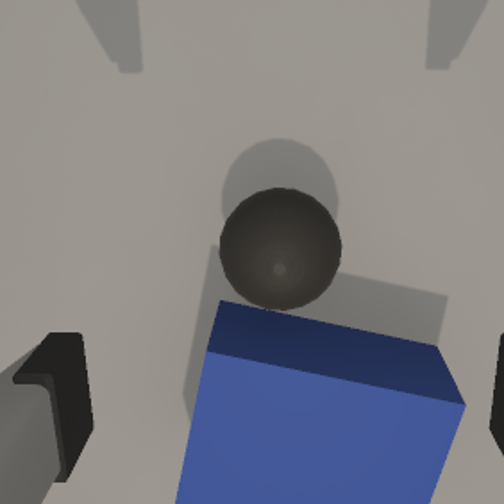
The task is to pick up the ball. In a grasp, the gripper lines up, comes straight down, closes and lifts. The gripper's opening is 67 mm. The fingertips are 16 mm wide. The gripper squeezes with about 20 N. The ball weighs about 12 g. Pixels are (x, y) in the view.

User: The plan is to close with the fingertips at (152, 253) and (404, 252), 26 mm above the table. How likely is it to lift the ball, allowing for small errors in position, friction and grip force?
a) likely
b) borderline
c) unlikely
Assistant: b
